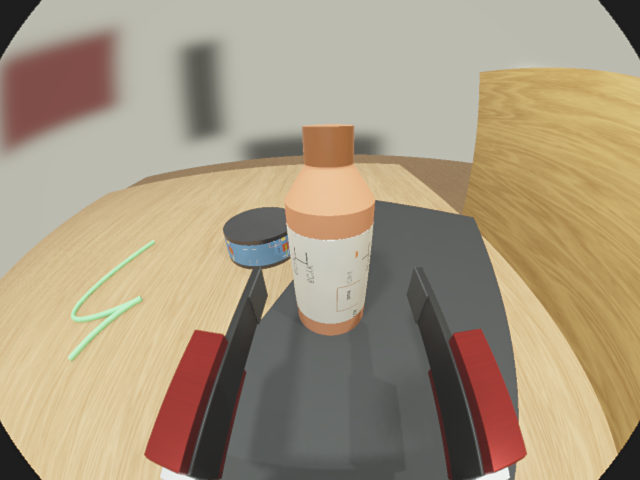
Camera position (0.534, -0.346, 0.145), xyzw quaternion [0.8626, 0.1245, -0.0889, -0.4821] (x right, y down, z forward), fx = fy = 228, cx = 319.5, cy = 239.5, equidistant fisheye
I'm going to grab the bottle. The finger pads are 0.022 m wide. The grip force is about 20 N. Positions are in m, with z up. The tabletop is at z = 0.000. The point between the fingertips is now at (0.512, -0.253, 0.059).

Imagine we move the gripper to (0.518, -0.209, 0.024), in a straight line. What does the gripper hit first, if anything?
The bottle

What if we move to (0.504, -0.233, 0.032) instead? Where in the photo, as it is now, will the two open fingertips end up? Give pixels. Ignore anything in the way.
(275, 289) and (392, 289)

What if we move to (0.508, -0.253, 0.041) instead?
(264, 300) and (398, 301)
